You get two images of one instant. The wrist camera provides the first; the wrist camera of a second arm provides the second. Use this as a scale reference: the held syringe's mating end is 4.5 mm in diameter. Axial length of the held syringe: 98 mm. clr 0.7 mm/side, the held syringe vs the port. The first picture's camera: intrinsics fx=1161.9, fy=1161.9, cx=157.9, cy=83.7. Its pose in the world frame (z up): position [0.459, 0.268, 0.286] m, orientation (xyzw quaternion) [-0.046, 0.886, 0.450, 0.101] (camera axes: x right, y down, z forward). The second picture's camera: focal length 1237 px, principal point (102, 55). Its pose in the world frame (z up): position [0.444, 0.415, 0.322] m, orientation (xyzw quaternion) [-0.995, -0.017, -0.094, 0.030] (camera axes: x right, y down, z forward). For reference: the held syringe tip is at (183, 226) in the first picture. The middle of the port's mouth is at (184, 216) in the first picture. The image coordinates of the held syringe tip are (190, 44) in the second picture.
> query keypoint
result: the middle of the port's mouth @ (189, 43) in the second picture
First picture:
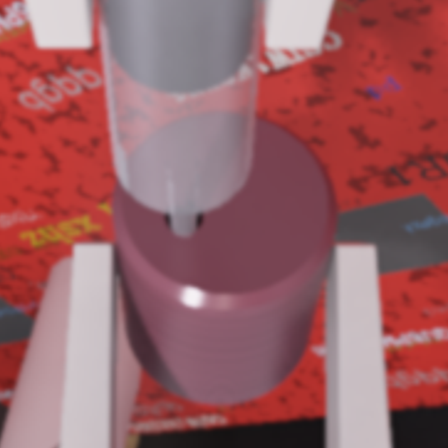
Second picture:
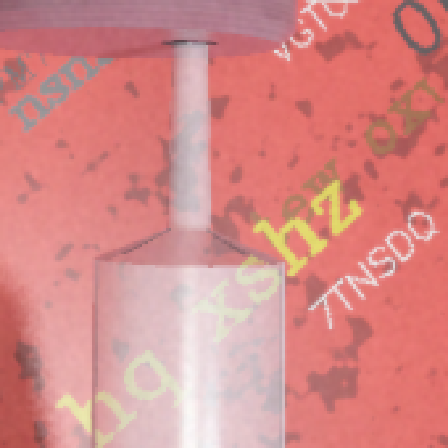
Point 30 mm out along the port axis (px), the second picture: (184, 340)
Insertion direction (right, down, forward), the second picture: [0.02, -1.00, 0.09]
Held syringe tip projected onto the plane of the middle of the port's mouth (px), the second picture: (190, 41)
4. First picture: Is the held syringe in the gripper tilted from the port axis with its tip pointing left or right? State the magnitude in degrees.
1 deg right
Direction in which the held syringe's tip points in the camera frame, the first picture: [0.03, 0.57, 0.82]
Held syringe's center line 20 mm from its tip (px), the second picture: (188, 244)
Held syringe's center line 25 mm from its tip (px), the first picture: (182, 139)
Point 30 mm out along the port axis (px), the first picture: (184, 109)
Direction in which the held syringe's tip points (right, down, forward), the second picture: [0.01, -1.00, 0.09]
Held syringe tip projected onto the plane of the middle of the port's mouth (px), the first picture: (183, 227)
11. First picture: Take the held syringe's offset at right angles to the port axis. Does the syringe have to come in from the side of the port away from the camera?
No
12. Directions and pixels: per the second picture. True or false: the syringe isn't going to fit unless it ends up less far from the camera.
False
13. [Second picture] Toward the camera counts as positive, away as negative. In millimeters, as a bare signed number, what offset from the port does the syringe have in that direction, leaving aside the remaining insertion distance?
1.9
